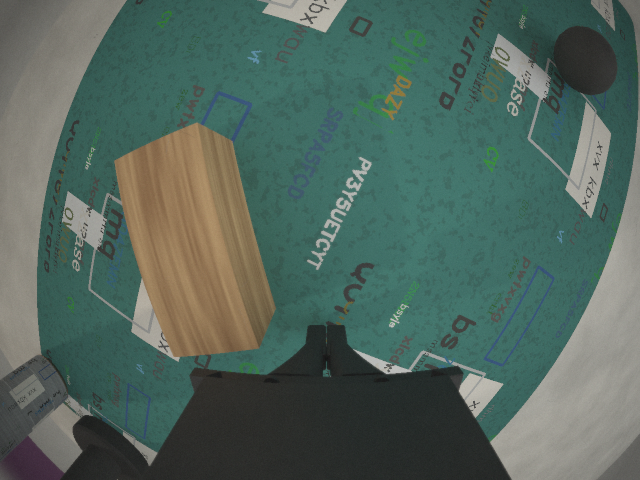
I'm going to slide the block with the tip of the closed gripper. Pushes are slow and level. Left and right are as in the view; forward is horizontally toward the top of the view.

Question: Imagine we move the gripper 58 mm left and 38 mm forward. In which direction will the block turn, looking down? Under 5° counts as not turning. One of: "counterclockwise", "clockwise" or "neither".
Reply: clockwise

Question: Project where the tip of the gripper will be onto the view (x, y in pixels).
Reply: (206, 256)

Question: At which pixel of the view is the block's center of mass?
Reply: (198, 243)
